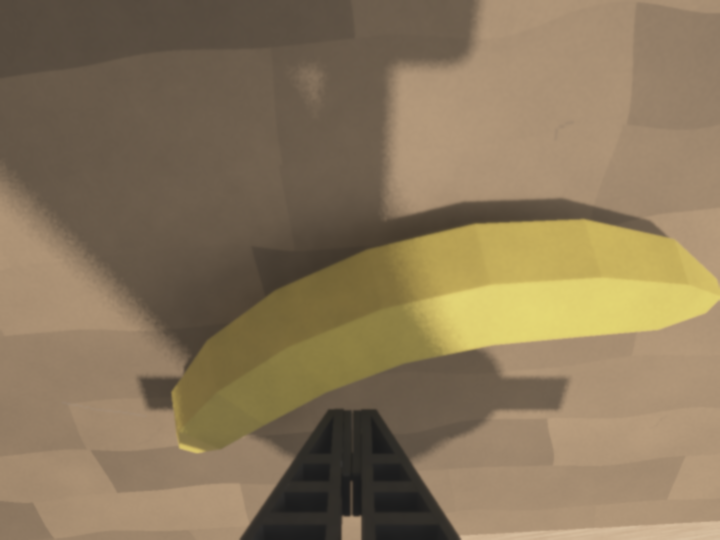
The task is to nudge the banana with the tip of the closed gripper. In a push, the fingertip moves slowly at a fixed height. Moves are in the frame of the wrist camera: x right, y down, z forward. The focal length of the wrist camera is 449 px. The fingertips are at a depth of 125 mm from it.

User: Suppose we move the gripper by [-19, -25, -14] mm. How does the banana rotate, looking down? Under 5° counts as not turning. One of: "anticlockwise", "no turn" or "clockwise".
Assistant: clockwise
